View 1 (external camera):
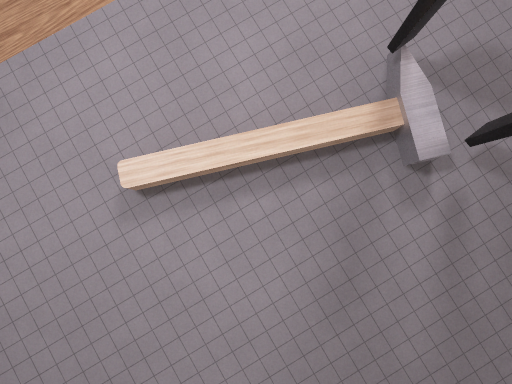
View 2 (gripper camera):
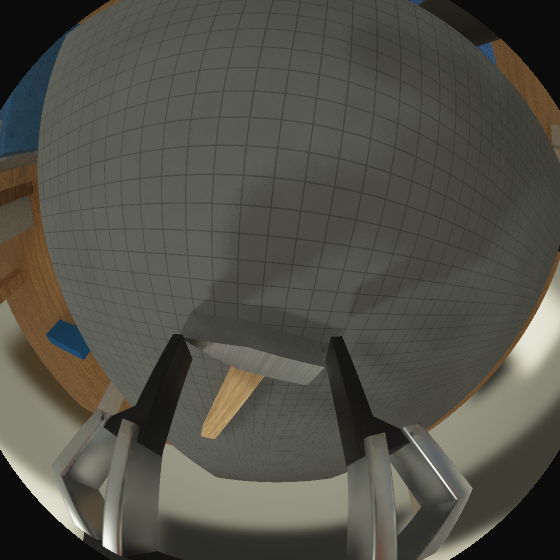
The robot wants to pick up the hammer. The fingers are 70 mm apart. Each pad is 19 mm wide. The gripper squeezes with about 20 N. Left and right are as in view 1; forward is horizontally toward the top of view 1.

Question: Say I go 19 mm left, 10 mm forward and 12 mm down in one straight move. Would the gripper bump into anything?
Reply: Yes
